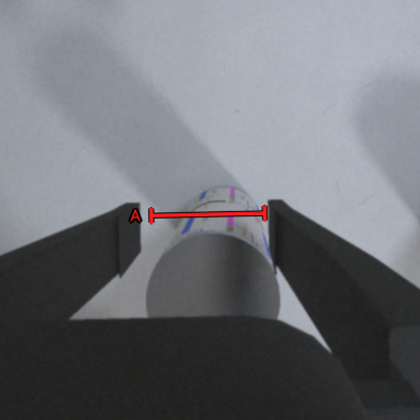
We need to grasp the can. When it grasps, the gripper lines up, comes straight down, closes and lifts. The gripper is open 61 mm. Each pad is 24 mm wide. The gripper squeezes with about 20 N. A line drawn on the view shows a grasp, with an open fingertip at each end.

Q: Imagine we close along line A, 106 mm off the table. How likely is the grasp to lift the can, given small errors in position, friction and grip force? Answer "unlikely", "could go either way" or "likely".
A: unlikely
